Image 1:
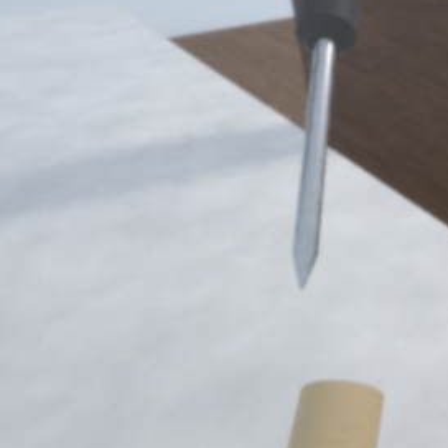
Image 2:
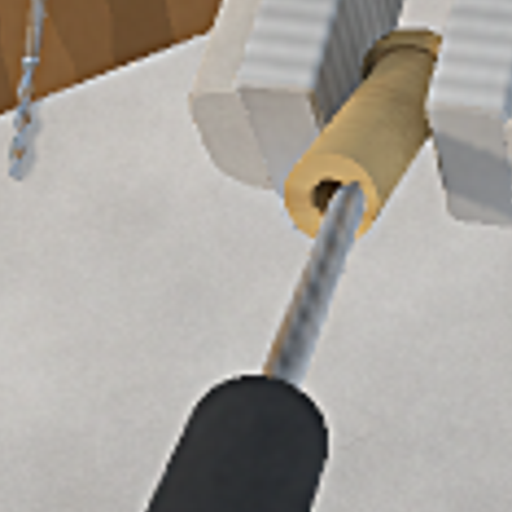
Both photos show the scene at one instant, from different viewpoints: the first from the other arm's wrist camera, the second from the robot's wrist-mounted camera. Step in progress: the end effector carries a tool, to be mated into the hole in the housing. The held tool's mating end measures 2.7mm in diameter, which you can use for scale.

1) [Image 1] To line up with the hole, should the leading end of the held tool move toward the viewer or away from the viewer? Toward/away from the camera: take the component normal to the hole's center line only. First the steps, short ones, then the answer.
Image 1: tip at [301, 289], hole at [343, 394]
Image 2: tip at [356, 182], hole at [330, 198]
Let g be the gap along the axis, d the offset away from image 1's camera, and s the offset to the right in image 1
s ≈ -6.2 mm
In image 1 it looks 9.4 mm out along the axis: 0.95 g - 0.3 d - 0.01 s = 9.4
In image 2 it looks 0.9 mm across the axis (right is positive): 0.77 d - 0.64 s = 0.9
Solving: g = 8.6 mm, d = -4.0 mm
=> Away

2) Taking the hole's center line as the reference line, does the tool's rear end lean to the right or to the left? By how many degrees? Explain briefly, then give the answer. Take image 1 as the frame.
Tip at [301, 289]
30 mm back along its center line: [322, 77]
If it were straight, that would be at [355, 80]
The difference has a component of 33.0 px to the left
At about 7.98 px/mm, that's 33.0 / 7.98 = 4.1 mm
Its rear end leans asin(4.1 / 30) = 8° that way, so its tip points to the right
=> Left, 8°

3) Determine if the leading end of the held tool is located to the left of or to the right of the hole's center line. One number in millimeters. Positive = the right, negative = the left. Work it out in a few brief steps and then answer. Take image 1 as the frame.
Tip at [301, 289], hole at [343, 394]
Gap along the axis ≈ 8.5 mm
Pushed straight in, it lands at [280, 373]
Its miss has a component of 66.3 px to the left
Scale that way ≈ 10.7 px/mm
Offset = 66.3 / 10.7 = 6.2 mm
=> -6.2
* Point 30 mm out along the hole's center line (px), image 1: [387, 158]
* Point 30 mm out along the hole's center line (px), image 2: [197, 381]
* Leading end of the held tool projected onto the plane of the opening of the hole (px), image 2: [385, 141]
